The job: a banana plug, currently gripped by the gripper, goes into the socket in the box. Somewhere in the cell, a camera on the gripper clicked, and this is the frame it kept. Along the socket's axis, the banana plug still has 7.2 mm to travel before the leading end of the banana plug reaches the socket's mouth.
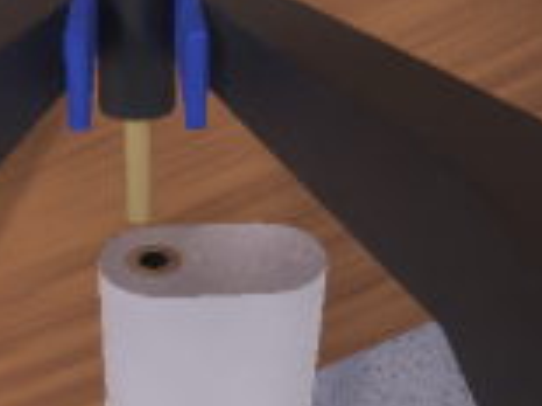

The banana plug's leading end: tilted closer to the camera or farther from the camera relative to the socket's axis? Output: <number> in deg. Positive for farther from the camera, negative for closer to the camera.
-1
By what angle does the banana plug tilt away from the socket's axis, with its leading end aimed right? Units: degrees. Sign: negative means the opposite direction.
0
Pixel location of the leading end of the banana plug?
[139, 219]
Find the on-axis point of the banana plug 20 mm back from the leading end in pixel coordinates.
[137, 92]
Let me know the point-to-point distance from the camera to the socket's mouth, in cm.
13.0 cm
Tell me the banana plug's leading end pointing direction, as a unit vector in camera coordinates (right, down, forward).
[0.01, 0.95, 0.32]
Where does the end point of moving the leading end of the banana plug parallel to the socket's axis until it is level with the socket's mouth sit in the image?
[140, 260]
